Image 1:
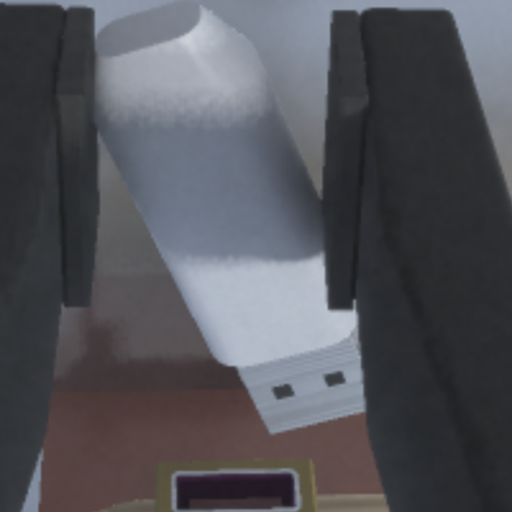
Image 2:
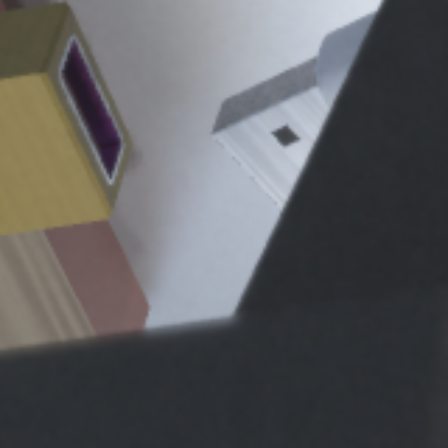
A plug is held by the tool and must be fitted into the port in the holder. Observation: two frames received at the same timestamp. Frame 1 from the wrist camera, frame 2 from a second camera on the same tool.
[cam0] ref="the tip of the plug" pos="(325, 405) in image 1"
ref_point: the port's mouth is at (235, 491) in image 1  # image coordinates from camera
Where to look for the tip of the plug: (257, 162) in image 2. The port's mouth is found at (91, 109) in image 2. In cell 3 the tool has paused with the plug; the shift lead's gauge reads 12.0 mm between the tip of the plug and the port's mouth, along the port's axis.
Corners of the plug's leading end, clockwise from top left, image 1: (268, 401), (380, 374), (384, 408), (269, 436)

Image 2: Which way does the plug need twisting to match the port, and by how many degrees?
Counterclockwise, 2°

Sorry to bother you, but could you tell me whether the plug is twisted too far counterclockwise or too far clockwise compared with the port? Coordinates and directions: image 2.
Clockwise

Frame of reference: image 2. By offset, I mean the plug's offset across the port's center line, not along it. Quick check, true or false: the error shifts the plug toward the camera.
False

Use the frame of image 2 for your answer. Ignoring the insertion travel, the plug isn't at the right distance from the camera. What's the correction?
Bring it closer to the camera.
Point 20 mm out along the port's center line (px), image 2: (316, 74)
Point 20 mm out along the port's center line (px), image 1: (239, 348)
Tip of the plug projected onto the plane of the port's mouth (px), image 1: (320, 489)
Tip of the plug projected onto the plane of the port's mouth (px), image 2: (126, 182)

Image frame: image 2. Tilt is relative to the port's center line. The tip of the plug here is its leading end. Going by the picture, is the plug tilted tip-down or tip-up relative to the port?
tip-down

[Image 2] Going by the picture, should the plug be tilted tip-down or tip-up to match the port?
tip-up
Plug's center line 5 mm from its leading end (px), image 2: (302, 141)
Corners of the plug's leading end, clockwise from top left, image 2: (221, 99), (303, 189), (293, 225), (209, 134)
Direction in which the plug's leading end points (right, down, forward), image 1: [0.33, 0.78, 0.53]
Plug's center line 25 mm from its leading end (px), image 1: (243, 232)
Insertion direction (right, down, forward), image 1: [-0.01, 0.86, 0.52]

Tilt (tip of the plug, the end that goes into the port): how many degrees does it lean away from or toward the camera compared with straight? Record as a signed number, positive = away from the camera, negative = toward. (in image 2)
15°

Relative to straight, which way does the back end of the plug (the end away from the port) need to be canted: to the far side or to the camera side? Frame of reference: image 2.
Far side

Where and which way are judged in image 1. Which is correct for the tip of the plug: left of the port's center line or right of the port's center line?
Right

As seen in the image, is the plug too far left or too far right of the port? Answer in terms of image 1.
Too far right

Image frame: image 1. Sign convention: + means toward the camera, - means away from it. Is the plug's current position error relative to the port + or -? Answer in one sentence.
The error is -.

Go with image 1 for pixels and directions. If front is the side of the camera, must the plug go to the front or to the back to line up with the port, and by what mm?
To the front, 1 mm.
